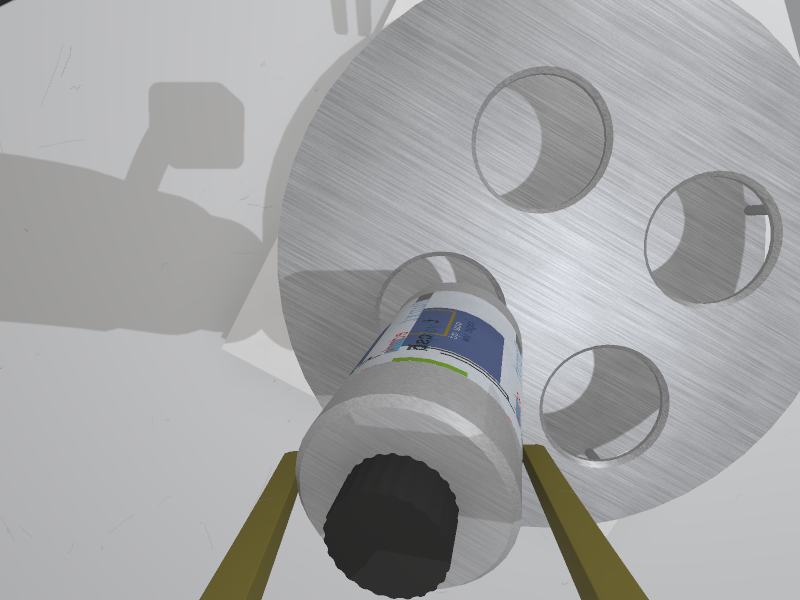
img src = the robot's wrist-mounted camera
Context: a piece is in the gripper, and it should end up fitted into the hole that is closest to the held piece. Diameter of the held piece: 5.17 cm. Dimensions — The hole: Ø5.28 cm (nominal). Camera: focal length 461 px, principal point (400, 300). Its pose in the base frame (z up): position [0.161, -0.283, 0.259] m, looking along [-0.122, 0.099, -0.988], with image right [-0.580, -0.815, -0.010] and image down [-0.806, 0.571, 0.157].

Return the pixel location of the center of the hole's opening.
(440, 318)
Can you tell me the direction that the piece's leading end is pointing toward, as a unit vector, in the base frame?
[-0.01, -0.28, -0.96]
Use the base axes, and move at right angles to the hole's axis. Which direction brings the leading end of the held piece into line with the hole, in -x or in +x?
+x
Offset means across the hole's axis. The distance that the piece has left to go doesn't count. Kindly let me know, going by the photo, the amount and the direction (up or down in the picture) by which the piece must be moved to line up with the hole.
Up, 7.5 mm
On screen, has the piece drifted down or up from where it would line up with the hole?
Down
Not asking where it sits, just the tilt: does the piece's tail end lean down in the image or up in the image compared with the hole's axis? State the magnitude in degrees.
9° down
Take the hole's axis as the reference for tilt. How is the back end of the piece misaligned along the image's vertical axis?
Tilted down
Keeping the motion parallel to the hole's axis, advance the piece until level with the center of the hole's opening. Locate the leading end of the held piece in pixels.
(451, 335)
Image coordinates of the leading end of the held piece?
(455, 343)
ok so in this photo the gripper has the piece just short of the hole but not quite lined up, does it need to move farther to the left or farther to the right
farther to the left
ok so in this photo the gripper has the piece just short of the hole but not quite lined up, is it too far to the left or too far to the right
too far to the right
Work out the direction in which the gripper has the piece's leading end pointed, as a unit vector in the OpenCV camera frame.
[0.24, -0.30, 0.92]
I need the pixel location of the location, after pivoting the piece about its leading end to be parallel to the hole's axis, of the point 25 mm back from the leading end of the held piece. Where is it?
(463, 361)
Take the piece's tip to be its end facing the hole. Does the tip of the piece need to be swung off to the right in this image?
No.
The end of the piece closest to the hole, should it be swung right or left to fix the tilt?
It should be swung left.
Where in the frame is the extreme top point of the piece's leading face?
(455, 286)
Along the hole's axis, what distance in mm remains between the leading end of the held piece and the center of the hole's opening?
Can't tell exactly when looking along the axis: probably 2 to 22 mm. A look from the side would help.
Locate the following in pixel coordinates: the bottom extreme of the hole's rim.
(439, 377)
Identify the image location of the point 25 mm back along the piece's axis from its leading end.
(445, 371)
